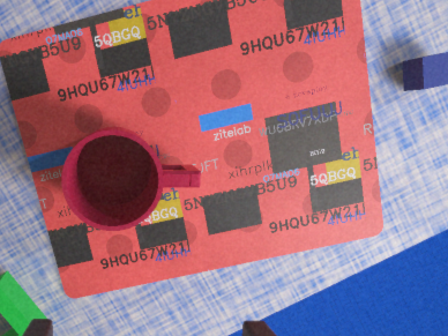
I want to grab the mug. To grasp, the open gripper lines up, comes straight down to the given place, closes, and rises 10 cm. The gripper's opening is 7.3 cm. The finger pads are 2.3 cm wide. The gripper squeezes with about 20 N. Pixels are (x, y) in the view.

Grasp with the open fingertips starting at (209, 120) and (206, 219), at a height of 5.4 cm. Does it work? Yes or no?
Yes
